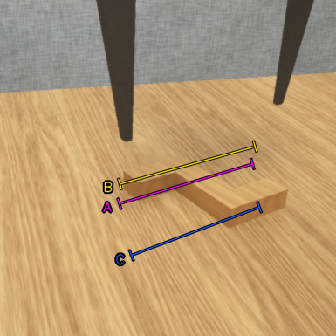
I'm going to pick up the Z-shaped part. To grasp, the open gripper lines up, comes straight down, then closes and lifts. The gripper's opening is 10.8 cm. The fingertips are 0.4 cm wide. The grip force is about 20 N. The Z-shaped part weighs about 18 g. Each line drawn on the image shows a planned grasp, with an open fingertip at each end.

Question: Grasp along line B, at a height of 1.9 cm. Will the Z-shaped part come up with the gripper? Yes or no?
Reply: No
